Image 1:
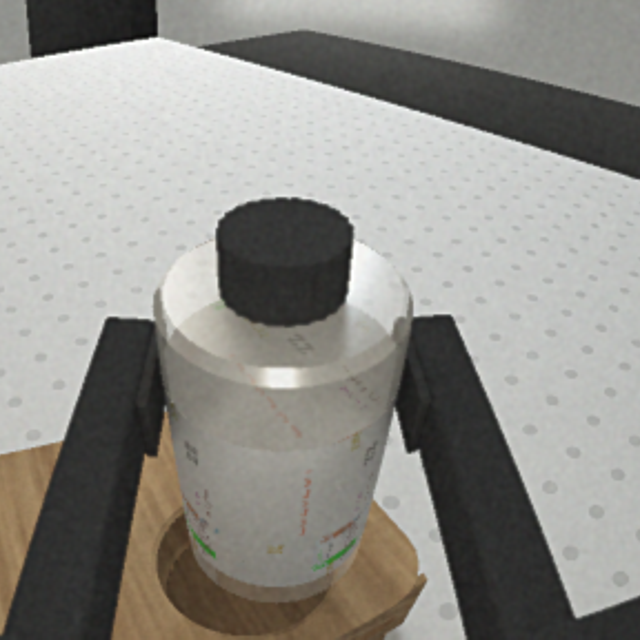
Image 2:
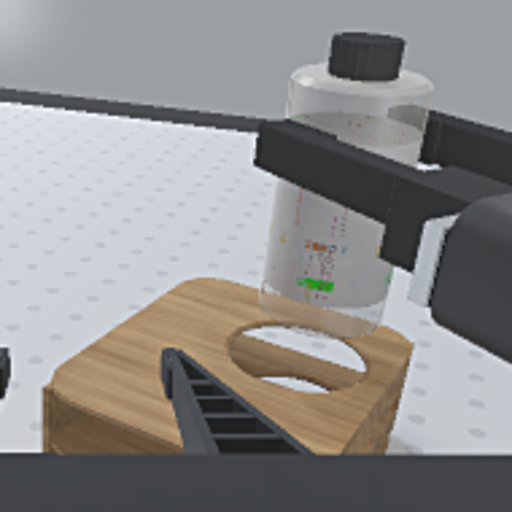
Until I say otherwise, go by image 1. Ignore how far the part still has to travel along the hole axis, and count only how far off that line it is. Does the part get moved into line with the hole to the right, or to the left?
left
